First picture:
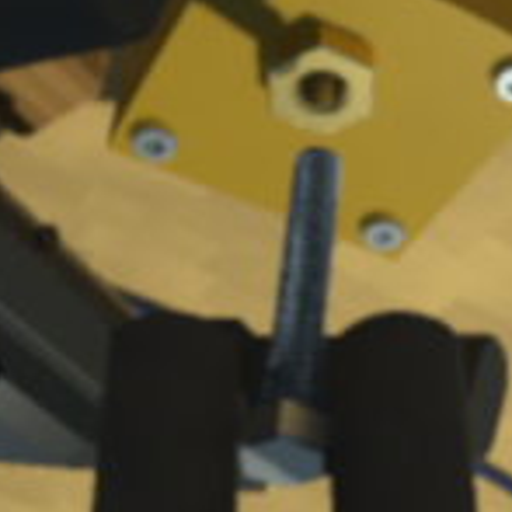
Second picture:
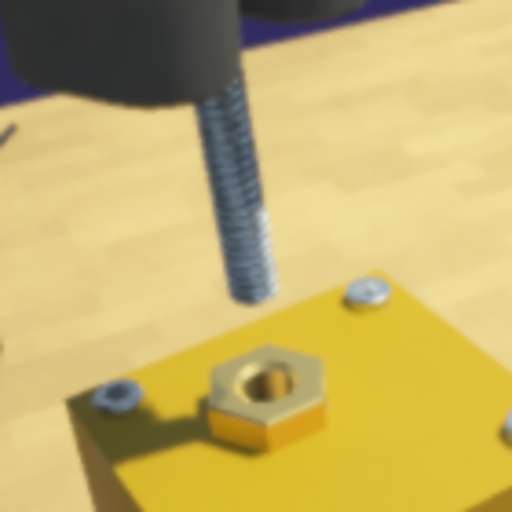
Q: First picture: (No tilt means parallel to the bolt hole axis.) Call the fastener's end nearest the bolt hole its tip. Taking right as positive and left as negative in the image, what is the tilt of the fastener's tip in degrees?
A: 3°

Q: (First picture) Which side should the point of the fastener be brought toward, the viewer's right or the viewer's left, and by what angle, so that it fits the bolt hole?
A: The viewer's left, 3°
